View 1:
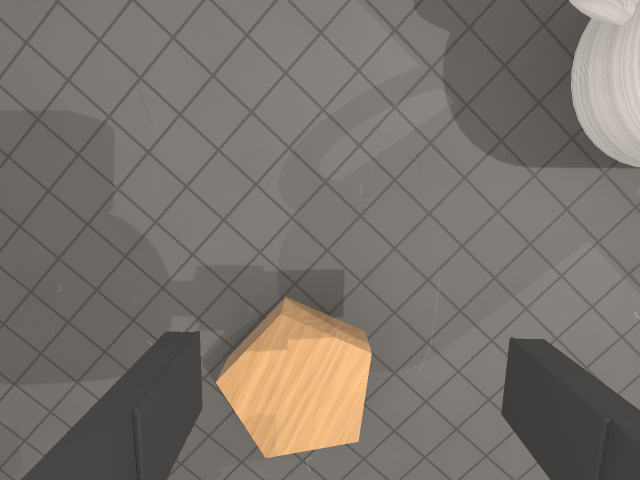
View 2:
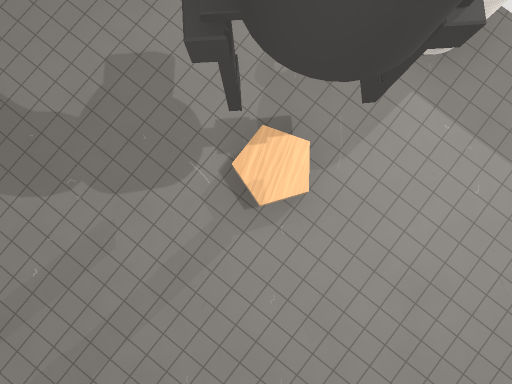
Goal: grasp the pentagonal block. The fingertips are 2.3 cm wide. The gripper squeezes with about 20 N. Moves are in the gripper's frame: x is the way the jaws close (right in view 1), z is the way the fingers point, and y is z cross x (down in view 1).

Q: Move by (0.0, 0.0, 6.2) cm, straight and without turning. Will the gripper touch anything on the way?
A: No

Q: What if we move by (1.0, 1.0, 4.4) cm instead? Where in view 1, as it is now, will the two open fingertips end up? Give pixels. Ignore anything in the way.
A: (263, 336) and (475, 340)

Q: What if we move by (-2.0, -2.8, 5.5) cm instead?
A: (191, 234) and (397, 238)

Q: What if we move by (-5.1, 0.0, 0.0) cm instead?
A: (12, 366) and (316, 372)

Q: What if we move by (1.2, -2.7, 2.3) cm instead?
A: (259, 256) and (518, 262)
